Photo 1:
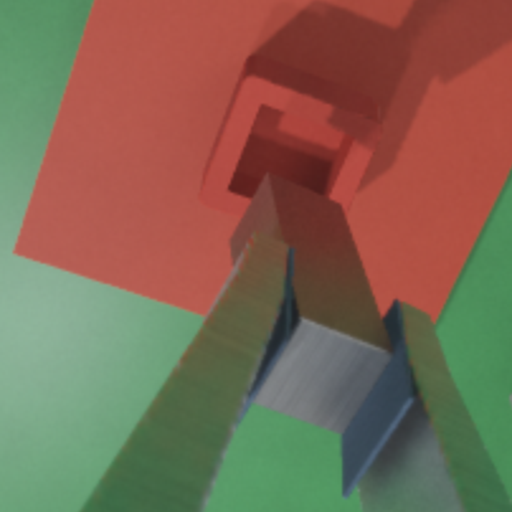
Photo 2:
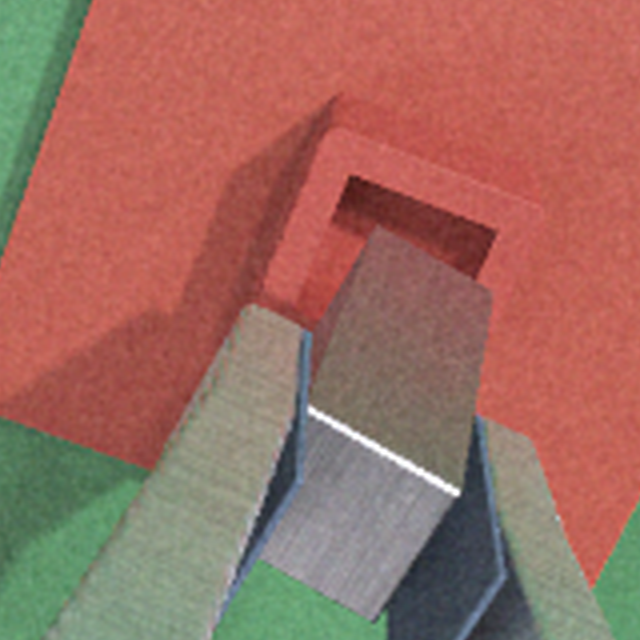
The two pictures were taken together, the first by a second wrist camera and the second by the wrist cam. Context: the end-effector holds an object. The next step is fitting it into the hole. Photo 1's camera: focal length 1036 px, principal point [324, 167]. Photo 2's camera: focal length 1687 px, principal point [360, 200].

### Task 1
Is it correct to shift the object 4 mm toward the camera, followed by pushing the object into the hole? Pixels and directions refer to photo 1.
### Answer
Not yet. Tilt the object's rear end 6 degrees left and 3 degrees toward the camera, pivoting on its tip. Turn it 7 degrees counterclockwise, as seen from its rear end. Then make that move, and push it straight in.

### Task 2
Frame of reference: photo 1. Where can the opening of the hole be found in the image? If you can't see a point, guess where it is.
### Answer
[290, 164]

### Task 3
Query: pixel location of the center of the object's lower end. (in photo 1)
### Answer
[285, 221]

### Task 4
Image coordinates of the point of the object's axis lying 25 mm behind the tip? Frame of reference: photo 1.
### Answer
[298, 278]

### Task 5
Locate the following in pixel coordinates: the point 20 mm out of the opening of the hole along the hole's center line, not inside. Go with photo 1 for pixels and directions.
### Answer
[290, 197]

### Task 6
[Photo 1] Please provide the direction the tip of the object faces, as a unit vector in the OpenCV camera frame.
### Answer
[-0.14, -0.41, 0.90]

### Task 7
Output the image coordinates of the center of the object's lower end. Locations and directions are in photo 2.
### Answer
[403, 311]

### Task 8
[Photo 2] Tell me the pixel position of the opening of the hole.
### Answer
[394, 271]

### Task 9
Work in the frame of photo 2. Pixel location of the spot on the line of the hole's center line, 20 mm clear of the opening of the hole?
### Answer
[393, 326]

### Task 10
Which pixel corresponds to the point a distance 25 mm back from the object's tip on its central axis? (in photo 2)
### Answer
[380, 385]

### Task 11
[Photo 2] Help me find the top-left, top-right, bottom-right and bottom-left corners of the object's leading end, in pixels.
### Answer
[377, 223], [495, 290], [428, 396], [313, 331]

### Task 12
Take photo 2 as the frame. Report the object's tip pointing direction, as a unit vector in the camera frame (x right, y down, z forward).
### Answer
[0.13, -0.30, 0.94]

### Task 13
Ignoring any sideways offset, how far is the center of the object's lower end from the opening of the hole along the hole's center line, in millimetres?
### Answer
24 mm

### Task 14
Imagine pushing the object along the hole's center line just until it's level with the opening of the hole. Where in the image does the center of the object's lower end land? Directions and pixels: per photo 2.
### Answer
[403, 246]

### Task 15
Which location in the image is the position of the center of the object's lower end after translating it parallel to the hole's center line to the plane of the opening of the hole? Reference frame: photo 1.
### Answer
[285, 180]
